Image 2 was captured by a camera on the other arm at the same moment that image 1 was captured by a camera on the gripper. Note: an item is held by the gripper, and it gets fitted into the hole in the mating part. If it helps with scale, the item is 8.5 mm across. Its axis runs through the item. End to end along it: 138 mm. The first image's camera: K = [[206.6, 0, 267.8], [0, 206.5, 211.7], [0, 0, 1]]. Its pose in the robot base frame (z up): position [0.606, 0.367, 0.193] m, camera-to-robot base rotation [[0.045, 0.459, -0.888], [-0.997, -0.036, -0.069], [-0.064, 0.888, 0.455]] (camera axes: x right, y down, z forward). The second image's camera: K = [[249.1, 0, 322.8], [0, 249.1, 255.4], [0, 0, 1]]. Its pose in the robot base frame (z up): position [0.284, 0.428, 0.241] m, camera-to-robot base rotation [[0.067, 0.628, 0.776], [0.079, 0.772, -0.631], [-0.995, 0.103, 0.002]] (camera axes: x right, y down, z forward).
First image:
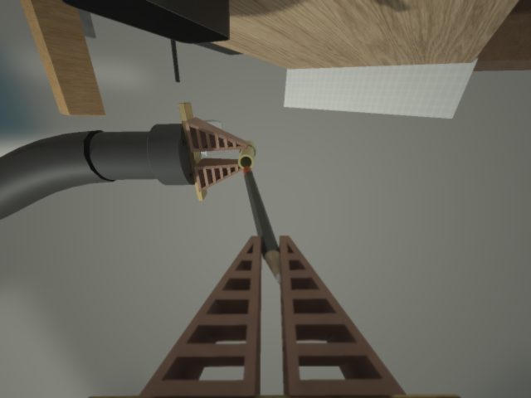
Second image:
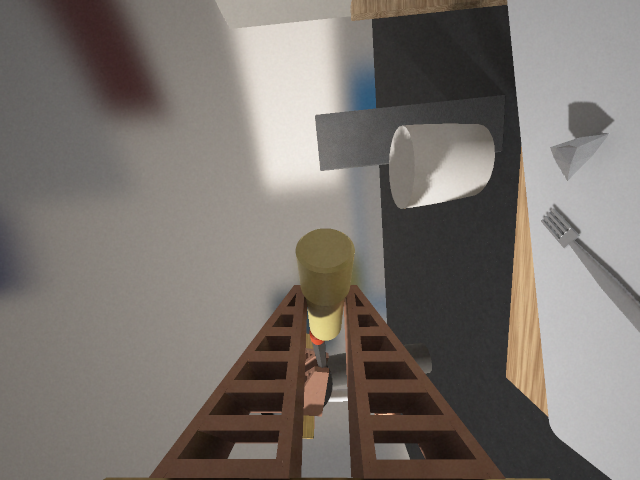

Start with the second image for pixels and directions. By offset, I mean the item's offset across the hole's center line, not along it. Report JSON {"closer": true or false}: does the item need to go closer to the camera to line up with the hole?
{"closer": true}
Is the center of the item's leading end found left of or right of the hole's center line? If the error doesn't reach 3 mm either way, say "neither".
left
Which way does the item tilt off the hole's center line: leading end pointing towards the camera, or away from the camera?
towards
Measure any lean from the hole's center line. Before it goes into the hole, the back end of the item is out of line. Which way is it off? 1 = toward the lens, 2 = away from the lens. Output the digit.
2
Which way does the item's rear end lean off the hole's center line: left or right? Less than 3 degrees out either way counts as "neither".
neither
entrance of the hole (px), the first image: (246, 162)
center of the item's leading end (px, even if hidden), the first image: (247, 170)
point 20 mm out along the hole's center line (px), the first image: (244, 168)
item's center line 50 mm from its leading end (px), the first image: (253, 191)
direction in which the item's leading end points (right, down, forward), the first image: [-0.18, -0.49, 0.85]
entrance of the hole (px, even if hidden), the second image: (325, 324)
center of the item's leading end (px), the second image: (317, 331)
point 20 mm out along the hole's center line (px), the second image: (325, 340)
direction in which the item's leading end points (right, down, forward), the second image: [-0.02, -0.52, -0.85]
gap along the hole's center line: 11.3 mm
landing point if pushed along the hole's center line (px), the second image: (316, 322)
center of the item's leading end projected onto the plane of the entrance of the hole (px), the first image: (247, 166)
